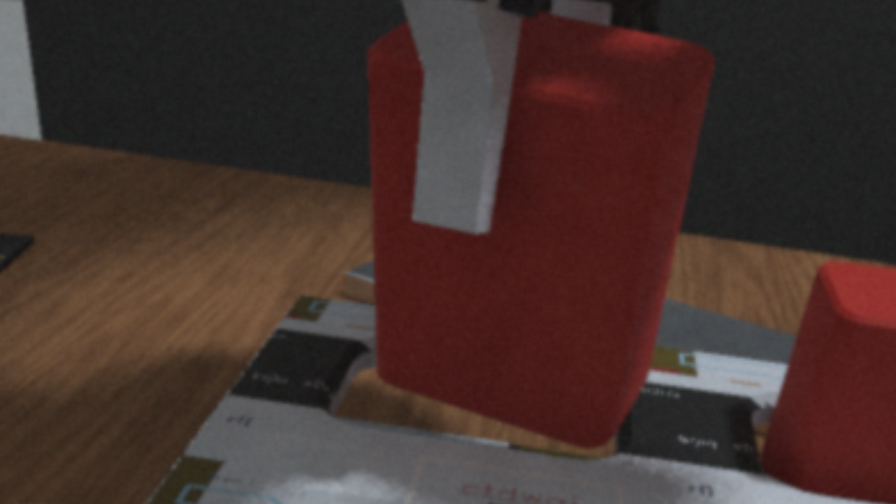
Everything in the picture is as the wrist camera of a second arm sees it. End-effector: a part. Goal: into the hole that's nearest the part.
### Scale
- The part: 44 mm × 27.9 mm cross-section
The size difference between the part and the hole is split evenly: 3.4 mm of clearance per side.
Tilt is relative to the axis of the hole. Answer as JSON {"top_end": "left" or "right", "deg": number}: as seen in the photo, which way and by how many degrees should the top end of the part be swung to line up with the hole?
{"top_end": "right", "deg": 2.3}
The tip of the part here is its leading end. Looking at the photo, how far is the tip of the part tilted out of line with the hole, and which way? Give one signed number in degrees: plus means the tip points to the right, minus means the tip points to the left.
2.3°
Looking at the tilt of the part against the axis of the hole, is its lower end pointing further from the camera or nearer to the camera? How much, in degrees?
Further, 11.4°
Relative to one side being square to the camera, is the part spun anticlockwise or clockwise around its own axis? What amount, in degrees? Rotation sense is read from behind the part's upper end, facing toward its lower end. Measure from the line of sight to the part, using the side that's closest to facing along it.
Clockwise, 20.4°
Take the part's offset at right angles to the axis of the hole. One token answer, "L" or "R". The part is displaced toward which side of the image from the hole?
R
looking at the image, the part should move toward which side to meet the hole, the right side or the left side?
the left side
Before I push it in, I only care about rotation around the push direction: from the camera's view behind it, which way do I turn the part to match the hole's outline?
Counterclockwise
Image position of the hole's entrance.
(480, 392)
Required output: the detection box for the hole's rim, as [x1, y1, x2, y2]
[319, 335, 620, 459]
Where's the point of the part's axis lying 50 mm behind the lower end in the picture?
(539, 89)
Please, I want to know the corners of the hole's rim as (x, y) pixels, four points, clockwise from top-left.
(362, 335), (620, 373), (619, 459), (319, 414)
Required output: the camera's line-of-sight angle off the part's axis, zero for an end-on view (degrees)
53.9°
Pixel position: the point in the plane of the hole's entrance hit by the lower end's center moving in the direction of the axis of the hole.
(510, 396)
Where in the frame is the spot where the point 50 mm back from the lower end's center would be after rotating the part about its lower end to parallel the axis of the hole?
(555, 70)
